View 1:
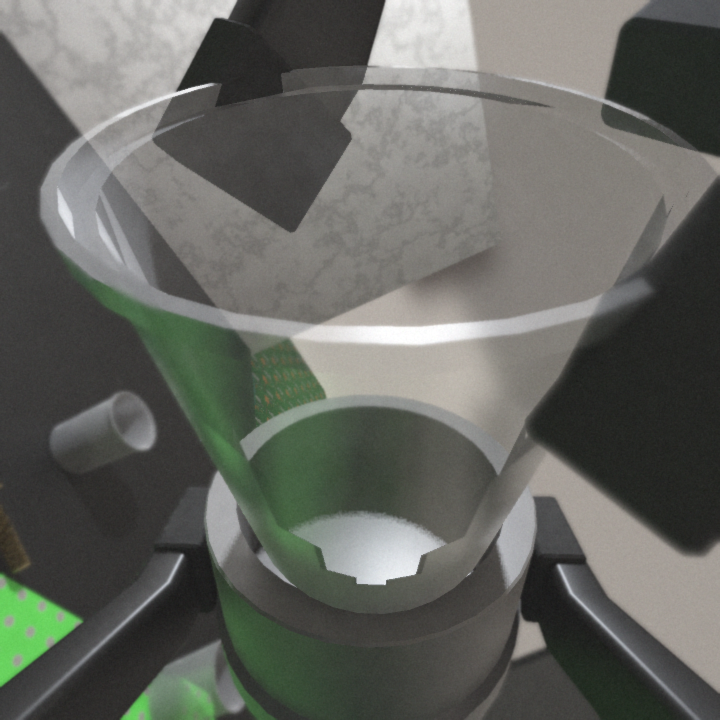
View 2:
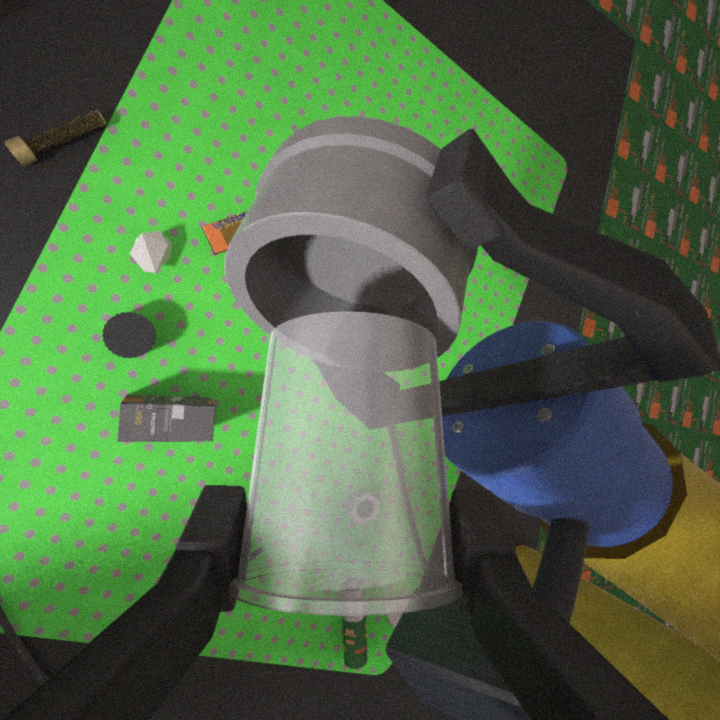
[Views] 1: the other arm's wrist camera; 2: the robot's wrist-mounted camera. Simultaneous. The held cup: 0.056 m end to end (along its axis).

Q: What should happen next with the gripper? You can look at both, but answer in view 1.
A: Tilt the held cup's tail end 18° further from the camera, pivoting on its leading end. Shift the held cup 6.8 mm further from the camera. Then push it straight in.
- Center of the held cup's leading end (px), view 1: x=374, y=477
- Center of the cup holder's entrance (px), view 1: x=370, y=479
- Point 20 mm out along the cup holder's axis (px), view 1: x=372, y=391
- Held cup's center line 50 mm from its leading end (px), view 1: x=378, y=200
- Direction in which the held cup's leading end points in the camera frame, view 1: [0.00, 0.70, 0.71]
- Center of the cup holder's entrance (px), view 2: x=339, y=310
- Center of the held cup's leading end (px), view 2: x=353, y=345
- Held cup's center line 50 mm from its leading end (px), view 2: x=347, y=558
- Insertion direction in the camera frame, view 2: [0.23, -0.83, 0.50]
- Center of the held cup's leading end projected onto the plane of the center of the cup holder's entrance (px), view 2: x=359, y=324
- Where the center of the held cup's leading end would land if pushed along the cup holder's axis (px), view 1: x=373, y=505

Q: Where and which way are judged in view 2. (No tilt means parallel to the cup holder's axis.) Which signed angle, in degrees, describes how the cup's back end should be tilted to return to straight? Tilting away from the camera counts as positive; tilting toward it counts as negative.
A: -10°
